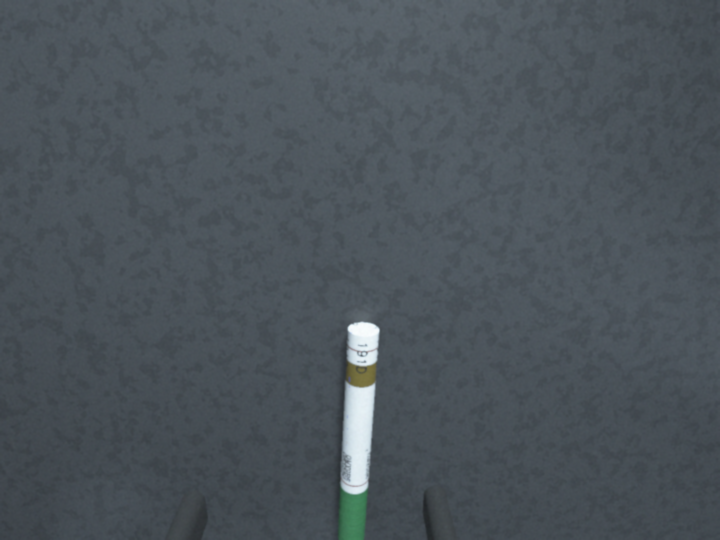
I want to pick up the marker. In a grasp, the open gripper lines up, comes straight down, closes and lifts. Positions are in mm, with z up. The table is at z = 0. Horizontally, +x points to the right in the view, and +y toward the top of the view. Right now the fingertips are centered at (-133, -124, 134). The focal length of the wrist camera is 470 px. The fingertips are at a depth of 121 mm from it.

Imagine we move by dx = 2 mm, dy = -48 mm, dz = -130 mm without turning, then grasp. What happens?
It's held firmly, and lifts cleanly.

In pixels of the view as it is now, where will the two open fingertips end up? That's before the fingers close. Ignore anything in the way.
(288, 385) and (388, 383)

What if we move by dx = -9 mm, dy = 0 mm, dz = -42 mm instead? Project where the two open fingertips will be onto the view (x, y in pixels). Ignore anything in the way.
(215, 407) and (377, 404)

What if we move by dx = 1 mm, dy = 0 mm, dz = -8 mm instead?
(220, 480) and (422, 476)
